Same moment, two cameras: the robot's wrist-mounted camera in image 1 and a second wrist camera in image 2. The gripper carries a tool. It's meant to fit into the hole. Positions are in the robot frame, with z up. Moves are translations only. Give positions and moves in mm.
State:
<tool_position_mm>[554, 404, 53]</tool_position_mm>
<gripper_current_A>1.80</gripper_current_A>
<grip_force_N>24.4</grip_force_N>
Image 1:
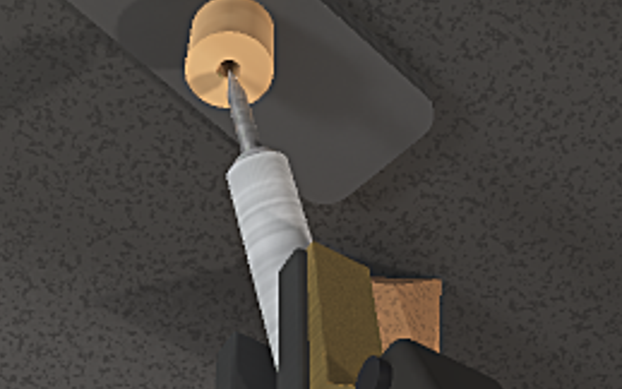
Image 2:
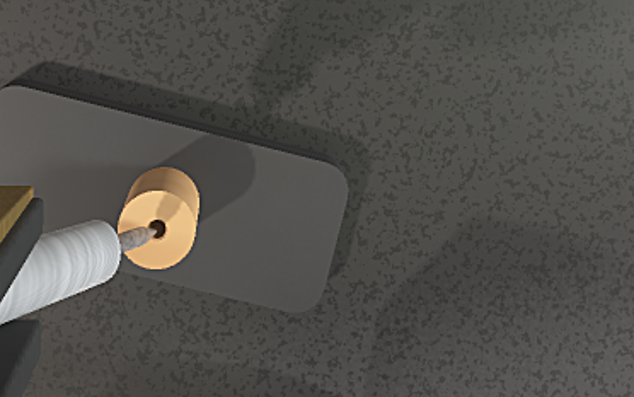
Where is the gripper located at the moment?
[554, 404, 53]
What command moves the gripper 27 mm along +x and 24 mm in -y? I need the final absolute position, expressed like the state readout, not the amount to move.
[581, 380, 53]
